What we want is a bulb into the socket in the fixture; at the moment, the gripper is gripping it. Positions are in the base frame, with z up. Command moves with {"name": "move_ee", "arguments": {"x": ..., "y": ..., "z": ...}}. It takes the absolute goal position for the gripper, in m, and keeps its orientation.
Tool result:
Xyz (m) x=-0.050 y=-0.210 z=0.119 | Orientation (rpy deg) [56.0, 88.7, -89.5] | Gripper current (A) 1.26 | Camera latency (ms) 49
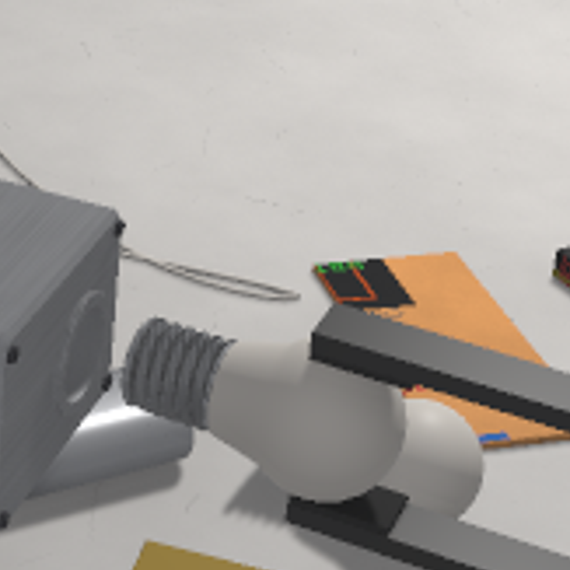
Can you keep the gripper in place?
{"name": "move_ee", "arguments": {"x": -0.050, "y": -0.210, "z": 0.119}}
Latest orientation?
[56.0, 88.7, -89.5]
